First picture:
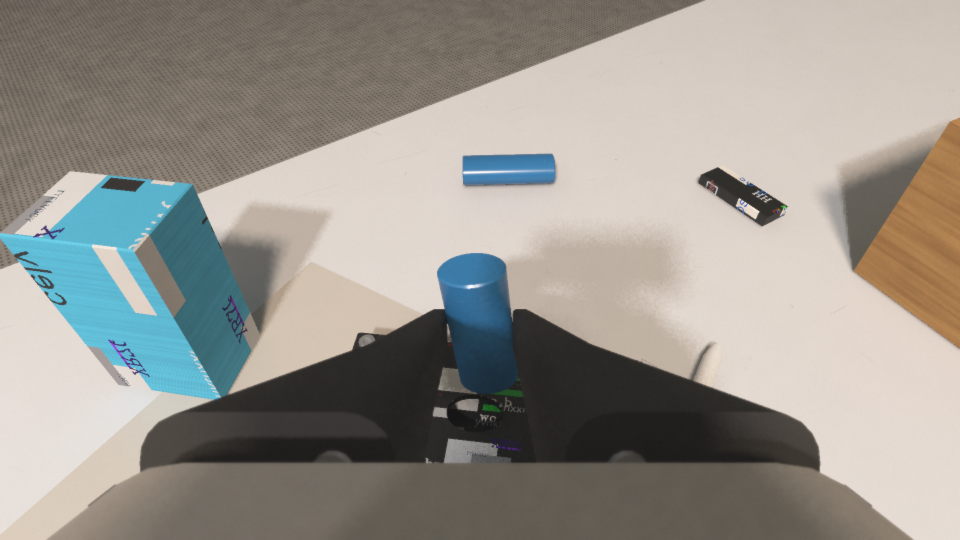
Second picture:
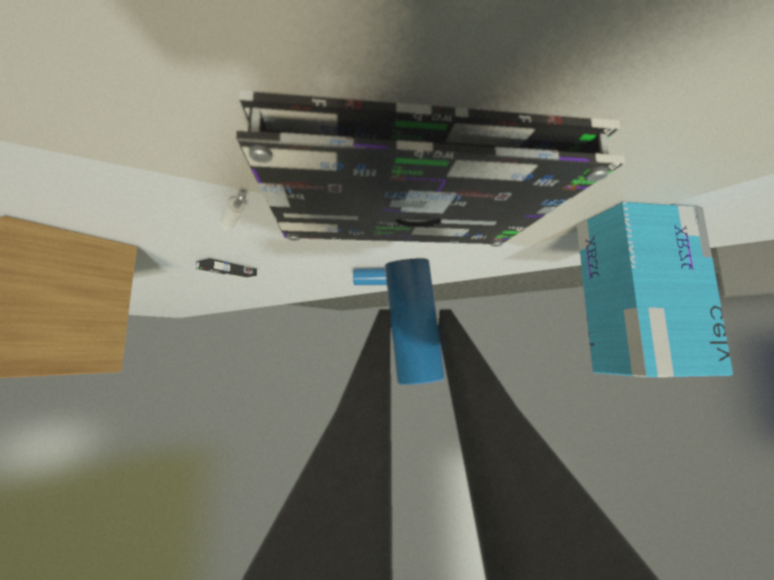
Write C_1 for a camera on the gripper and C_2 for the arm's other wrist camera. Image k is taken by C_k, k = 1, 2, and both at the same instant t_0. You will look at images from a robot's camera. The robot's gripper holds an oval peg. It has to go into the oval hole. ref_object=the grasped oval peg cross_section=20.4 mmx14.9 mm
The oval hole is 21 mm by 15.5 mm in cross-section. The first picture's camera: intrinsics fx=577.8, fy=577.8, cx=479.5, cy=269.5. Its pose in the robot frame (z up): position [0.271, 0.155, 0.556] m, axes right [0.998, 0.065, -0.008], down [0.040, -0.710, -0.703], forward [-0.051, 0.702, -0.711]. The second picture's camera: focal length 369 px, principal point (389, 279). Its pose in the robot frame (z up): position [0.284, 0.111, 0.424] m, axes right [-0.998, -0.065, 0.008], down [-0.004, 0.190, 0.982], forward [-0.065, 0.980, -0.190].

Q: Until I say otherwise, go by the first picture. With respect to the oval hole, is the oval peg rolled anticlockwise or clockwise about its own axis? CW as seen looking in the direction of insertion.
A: Anticlockwise
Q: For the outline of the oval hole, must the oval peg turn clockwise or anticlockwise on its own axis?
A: Clockwise
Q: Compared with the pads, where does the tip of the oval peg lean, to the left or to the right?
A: Right
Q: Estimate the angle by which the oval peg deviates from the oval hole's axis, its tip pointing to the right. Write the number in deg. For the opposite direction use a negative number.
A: 6
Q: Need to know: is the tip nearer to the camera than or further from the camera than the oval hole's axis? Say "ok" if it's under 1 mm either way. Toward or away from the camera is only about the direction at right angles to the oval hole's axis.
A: Further
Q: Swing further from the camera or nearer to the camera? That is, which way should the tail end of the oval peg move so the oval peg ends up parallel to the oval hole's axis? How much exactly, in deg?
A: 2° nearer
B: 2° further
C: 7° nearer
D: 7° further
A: A
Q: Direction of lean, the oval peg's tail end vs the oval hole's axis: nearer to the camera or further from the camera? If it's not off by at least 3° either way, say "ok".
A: ok
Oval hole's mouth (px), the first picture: (474, 413)
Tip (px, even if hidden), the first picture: (489, 377)
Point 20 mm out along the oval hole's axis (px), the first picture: (473, 382)
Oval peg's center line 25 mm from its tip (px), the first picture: (481, 330)
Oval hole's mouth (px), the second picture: (418, 221)
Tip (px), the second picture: (406, 261)
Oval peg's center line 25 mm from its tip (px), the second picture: (413, 317)
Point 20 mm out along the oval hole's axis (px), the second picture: (419, 265)
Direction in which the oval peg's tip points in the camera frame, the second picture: [-0.11, -0.98, 0.15]
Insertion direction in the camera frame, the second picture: [-0.01, -0.98, 0.19]
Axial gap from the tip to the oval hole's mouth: 17.3 mm
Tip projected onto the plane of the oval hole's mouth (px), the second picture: (406, 224)
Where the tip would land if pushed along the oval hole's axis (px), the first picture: (488, 403)
